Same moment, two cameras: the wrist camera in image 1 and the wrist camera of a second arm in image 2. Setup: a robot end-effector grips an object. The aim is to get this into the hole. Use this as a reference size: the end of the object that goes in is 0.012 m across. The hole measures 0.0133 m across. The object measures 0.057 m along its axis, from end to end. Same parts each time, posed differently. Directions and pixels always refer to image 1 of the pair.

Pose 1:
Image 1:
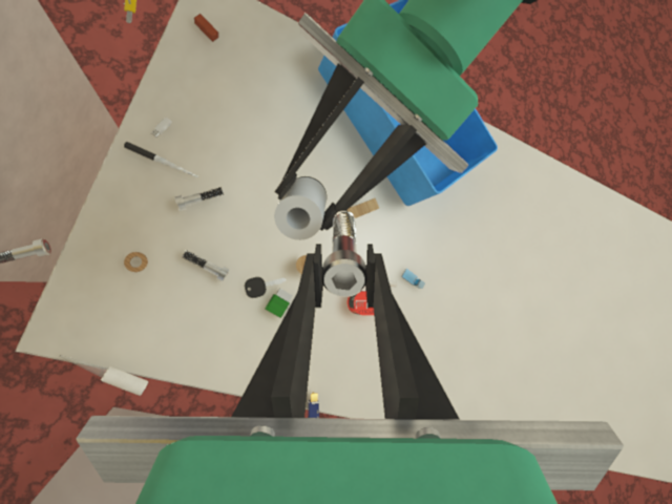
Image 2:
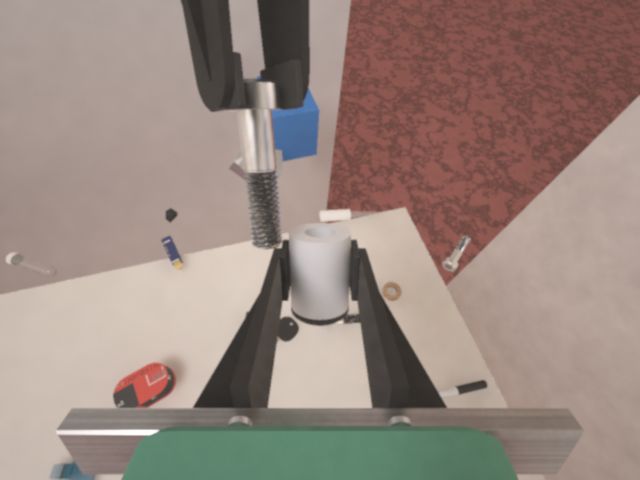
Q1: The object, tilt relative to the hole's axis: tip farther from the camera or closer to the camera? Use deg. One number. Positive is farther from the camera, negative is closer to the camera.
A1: -2
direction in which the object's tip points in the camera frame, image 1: [0.02, -0.49, 0.87]
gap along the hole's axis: 0 mm

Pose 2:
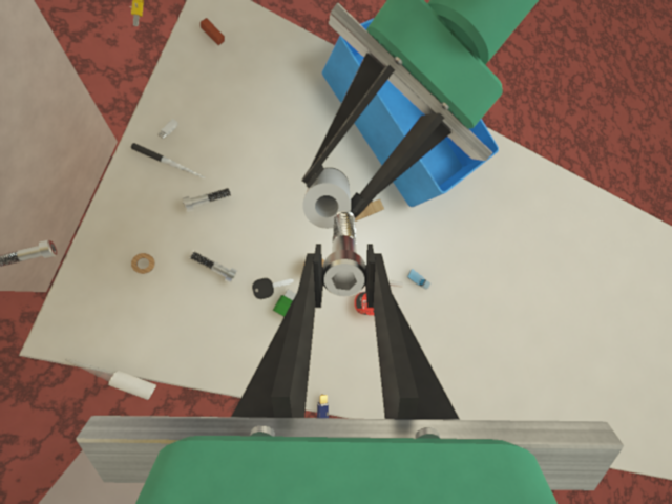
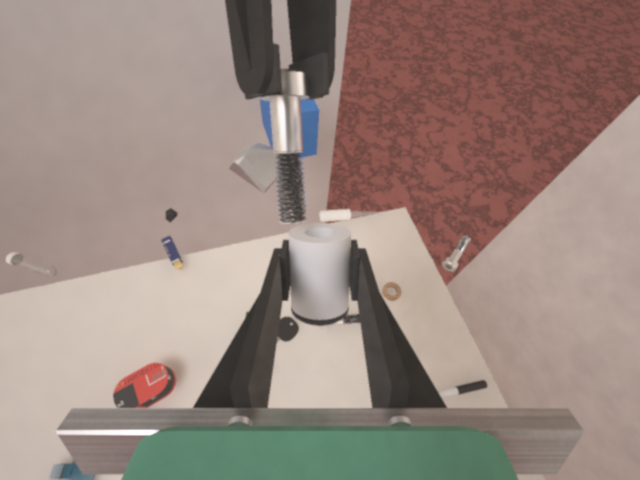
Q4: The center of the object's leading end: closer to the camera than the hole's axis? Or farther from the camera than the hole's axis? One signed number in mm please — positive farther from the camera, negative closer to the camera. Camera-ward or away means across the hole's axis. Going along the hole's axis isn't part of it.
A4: 5
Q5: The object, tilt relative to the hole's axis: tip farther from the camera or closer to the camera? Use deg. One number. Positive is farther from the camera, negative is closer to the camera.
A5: -4
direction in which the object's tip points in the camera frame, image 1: [0.02, -0.49, 0.87]
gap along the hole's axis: 5 mm
